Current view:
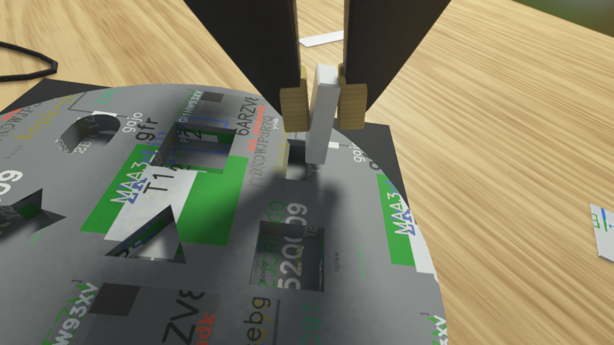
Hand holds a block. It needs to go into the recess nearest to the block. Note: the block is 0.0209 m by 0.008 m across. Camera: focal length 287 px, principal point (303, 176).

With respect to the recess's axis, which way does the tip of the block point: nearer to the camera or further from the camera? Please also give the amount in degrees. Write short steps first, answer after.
If it were straight, the block would be seen about 48° from end-on
It's seen about 56° from end-on
Its back end leans 56 - 48 = 8° further from the camera, so its tip points nearer to the camera
=> 8° nearer
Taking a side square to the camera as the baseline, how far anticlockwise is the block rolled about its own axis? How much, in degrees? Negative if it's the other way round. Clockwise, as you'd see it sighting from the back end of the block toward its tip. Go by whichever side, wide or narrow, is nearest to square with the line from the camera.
7
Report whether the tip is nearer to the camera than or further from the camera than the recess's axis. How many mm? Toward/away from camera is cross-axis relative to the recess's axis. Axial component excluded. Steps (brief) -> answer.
Tip at (314, 150), recess at (298, 158)
Gap along the axis ≈ 4.5 mm
Pushed straight in, it lands at (312, 157)
Its miss has a component of 3.7 px further from the camera
Scale that way ≈ 1.51 px/mm
Offset = 3.7 / 1.51 = 2.5 mm
=> 2.5 mm further
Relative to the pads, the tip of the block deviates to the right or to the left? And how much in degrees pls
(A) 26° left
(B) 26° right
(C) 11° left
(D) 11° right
C
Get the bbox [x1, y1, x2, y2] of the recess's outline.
[286, 141, 309, 178]
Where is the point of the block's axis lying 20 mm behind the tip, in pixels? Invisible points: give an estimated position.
(321, 110)
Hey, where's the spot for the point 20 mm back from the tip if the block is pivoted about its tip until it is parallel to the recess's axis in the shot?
(321, 113)
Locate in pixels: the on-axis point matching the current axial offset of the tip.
(299, 151)
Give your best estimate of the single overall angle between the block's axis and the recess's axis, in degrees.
8
